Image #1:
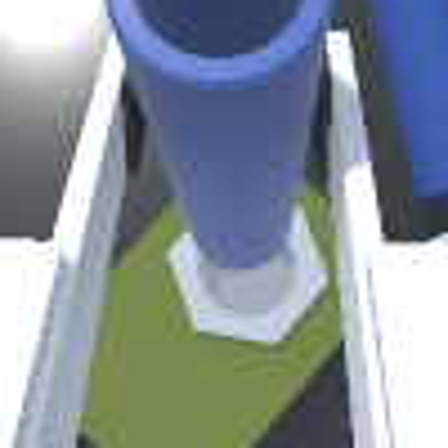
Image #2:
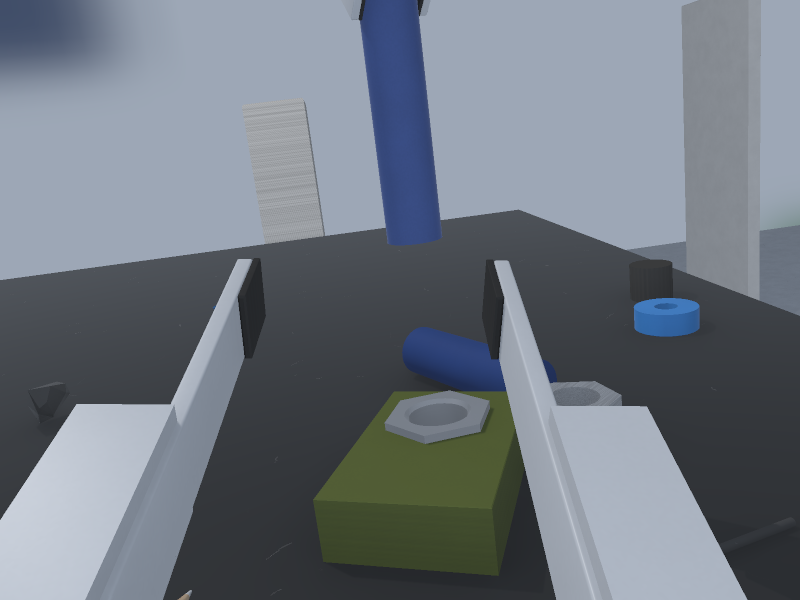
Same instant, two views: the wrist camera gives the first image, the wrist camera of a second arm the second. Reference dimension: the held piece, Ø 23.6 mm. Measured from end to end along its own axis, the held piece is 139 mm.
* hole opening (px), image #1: (247, 267)
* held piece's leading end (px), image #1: (239, 220)
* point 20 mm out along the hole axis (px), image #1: (247, 258)
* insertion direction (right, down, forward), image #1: [-0.01, 0.30, 0.95]
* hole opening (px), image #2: (437, 411)
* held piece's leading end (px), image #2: (414, 239)
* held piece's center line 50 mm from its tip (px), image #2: (401, 120)
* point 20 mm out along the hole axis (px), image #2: (433, 370)
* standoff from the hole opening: 80.0 mm
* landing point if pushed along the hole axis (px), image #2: (434, 411)
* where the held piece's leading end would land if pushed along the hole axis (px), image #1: (244, 265)
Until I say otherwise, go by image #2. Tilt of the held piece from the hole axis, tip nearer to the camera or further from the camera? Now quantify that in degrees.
0 deg
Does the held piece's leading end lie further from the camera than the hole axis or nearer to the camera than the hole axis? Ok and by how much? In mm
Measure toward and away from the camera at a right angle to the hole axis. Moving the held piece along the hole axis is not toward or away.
0.0 mm
